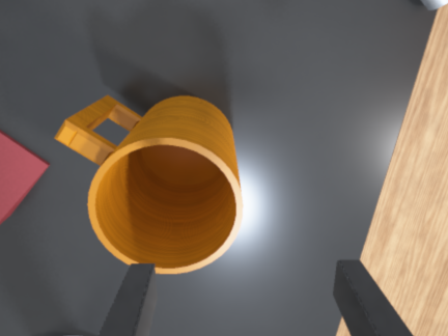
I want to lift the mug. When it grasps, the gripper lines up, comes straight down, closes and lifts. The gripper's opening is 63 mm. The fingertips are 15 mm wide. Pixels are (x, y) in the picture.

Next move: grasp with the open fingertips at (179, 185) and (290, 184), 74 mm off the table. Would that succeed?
Yes
